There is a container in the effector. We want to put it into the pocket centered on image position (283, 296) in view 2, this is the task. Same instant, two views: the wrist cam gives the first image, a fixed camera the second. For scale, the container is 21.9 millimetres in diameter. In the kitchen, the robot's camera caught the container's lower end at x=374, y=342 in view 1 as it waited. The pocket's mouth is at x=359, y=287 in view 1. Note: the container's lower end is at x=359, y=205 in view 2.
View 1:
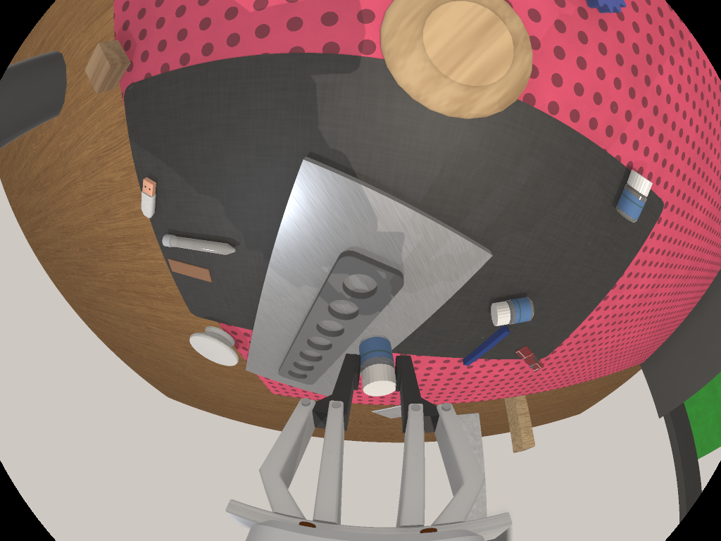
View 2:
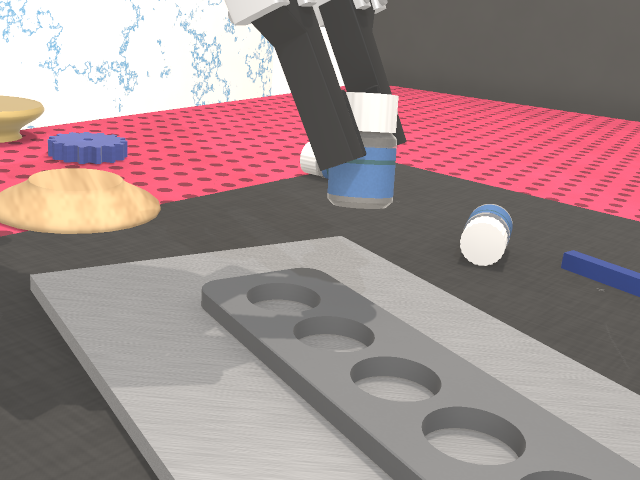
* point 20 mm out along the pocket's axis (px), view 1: x=357, y=308
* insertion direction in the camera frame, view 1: [0.07, -0.66, 0.74]
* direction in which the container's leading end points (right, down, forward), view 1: [-0.06, -0.58, 0.81]
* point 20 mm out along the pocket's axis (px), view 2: x=287, y=242
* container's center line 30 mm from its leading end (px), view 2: x=365, y=115
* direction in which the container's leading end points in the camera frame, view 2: [-0.06, 0.99, 0.15]
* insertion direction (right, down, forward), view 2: [-0.08, 0.95, 0.31]
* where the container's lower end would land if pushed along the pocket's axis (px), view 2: x=349, y=301
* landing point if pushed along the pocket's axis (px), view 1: x=376, y=305

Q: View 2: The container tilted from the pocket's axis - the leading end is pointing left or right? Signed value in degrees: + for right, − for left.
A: 1.7

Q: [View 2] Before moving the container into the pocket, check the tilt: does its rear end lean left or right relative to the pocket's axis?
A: left

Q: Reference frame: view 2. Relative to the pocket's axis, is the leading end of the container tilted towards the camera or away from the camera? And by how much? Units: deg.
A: towards, 9.7°

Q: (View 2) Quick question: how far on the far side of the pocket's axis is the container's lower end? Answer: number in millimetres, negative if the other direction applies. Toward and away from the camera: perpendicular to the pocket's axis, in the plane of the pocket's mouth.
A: 2

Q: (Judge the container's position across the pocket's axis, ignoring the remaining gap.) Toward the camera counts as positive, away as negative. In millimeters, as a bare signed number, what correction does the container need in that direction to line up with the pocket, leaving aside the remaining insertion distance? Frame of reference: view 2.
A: 2

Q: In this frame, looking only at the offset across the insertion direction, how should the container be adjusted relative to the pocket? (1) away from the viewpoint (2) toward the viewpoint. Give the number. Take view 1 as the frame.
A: 2
